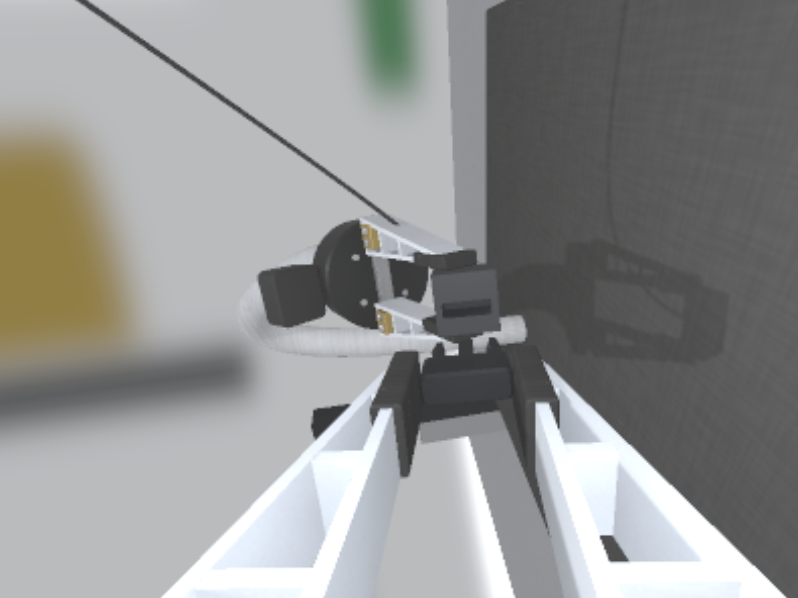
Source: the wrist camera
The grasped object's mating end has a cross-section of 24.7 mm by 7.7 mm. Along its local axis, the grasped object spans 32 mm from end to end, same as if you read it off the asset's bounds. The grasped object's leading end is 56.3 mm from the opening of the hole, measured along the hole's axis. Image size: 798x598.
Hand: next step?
It's lined up and straight, so slide it straight in.
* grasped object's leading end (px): (466, 349)
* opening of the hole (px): (466, 308)
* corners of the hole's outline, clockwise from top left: (441, 303), (491, 298), (492, 314), (443, 318)
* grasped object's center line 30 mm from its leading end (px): (466, 385)
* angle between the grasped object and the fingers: 0°
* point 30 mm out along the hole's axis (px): (466, 327)
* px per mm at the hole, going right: 2.0
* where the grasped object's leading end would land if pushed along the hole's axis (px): (467, 308)
